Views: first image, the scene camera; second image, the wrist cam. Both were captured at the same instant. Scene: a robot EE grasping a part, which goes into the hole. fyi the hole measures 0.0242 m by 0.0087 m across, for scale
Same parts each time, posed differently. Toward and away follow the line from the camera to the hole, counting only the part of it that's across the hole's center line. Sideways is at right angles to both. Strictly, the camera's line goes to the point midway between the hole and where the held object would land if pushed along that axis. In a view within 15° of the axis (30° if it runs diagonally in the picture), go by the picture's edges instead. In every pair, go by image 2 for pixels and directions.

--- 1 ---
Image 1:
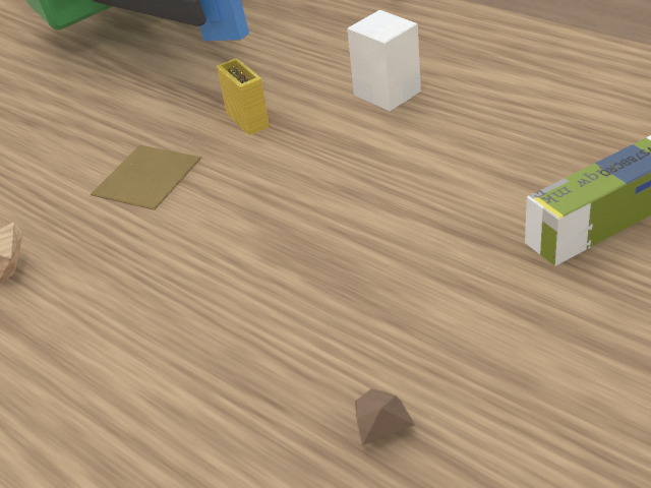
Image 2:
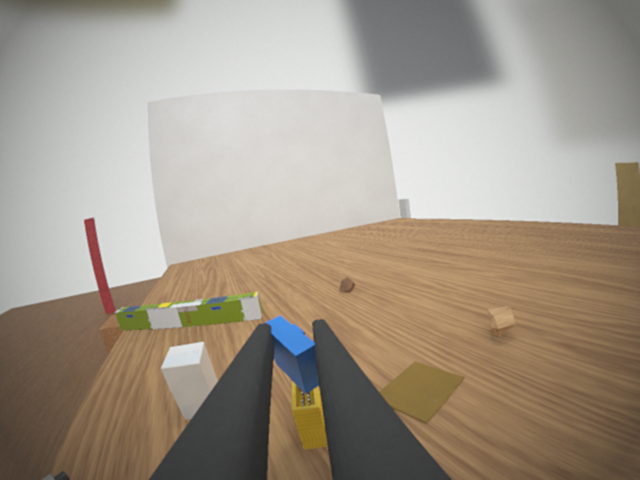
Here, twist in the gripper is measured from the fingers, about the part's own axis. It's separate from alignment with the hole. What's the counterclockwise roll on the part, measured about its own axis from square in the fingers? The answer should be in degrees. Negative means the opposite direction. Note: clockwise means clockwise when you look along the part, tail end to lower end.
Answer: 32.3
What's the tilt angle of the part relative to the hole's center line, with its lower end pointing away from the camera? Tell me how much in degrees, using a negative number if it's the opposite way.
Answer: 11.6
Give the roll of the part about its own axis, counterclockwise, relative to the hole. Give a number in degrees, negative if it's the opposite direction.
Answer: 31.5
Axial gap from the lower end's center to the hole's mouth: 16 mm

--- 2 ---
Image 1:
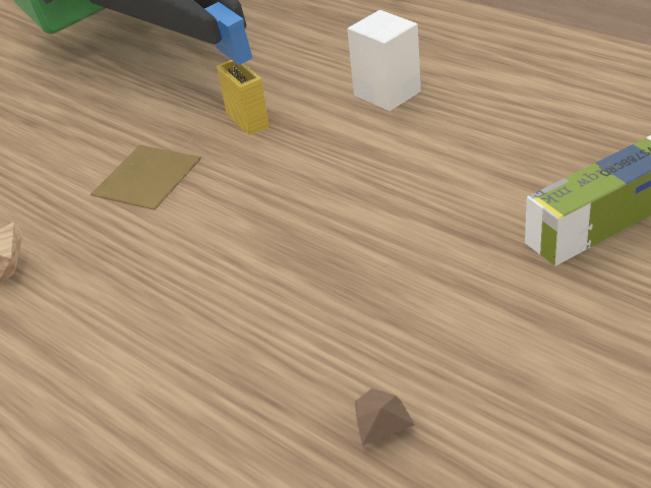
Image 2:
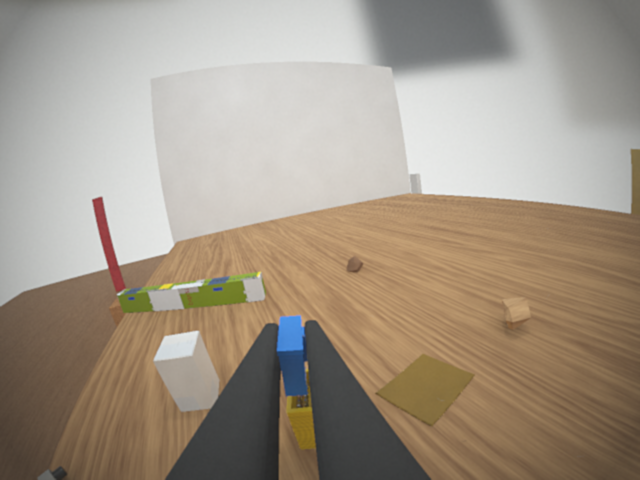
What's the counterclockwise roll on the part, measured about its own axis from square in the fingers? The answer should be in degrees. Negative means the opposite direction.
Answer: 0.0
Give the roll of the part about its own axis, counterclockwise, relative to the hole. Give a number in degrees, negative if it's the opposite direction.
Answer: 2.7
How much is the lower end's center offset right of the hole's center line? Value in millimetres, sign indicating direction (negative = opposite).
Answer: -1
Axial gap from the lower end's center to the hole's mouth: 10 mm

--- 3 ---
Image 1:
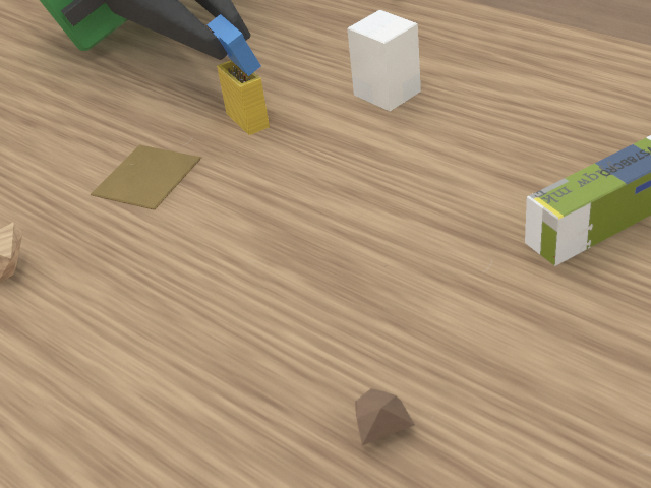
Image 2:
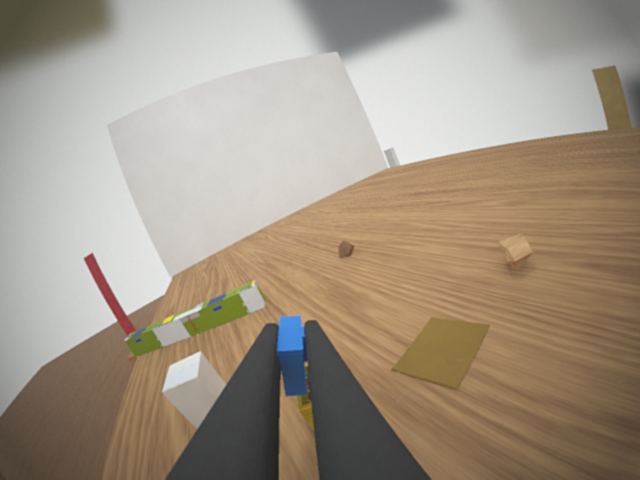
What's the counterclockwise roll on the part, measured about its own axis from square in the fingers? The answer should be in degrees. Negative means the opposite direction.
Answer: 0.0
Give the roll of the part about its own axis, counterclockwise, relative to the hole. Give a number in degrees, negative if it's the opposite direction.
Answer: -1.6
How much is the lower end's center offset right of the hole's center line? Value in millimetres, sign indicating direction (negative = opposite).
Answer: -3
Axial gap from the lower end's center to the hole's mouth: 5 mm

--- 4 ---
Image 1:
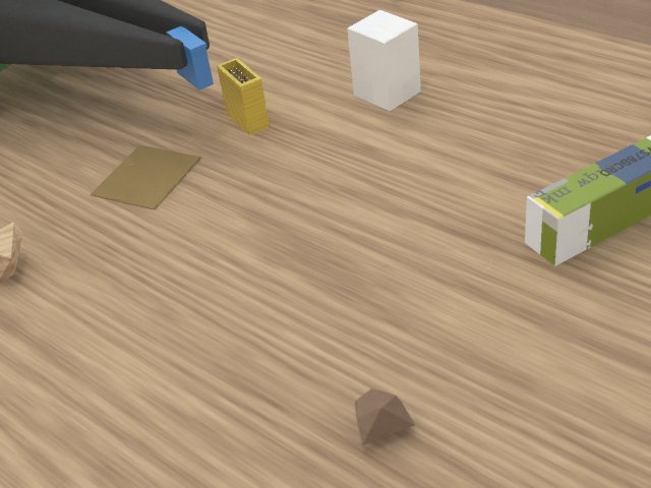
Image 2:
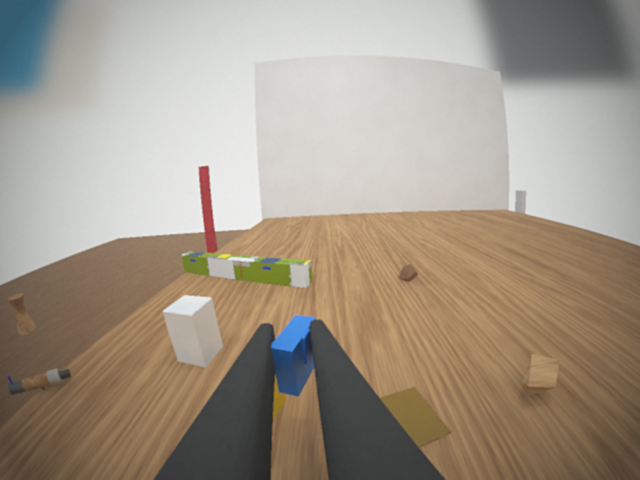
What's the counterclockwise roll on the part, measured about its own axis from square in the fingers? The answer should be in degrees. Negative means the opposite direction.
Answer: -22.4
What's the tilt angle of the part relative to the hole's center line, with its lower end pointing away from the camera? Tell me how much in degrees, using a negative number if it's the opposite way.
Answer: 0.0
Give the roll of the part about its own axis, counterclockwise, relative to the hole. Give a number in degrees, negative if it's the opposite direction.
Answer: 3.5
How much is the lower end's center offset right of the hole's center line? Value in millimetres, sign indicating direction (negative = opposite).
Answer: 20
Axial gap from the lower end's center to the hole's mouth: 5 mm
